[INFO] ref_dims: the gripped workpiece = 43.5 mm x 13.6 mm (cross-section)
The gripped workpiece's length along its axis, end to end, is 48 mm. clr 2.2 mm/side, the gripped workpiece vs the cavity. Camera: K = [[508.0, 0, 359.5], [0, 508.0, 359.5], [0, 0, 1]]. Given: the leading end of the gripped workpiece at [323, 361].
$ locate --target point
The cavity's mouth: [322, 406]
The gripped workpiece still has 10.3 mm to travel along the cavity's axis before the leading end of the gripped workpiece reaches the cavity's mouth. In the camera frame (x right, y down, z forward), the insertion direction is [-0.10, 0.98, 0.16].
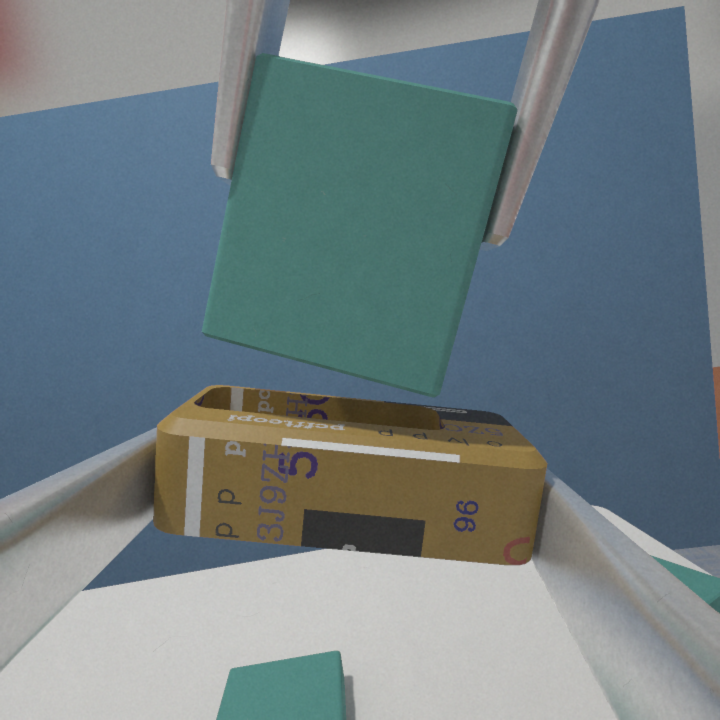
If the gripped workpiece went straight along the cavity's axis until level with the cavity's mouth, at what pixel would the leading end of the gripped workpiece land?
[318, 415]

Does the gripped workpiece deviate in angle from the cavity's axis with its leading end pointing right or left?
left

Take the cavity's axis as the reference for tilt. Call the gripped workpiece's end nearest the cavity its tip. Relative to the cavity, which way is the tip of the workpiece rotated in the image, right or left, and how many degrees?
Left, 8 degrees

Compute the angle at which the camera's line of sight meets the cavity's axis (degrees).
75 deg

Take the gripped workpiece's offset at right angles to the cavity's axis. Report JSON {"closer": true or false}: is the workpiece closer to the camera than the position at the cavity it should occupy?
{"closer": true}

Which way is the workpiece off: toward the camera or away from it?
Toward the camera, 6.7 mm.

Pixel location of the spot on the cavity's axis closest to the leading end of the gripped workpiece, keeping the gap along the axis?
[327, 356]

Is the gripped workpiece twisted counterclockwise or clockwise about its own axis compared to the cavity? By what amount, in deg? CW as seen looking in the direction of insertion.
clockwise, 9 deg

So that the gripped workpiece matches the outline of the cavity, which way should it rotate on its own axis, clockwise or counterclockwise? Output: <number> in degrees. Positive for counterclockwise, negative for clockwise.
+9

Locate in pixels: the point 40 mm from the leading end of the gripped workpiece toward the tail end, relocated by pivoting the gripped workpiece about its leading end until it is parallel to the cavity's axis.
[344, 133]

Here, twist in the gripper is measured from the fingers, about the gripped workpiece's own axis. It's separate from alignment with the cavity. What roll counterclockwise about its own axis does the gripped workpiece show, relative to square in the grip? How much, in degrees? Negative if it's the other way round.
-6

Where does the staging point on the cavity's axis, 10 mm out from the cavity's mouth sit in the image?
[326, 357]

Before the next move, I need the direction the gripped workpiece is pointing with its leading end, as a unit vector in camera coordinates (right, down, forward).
[-0.24, 0.96, 0.15]
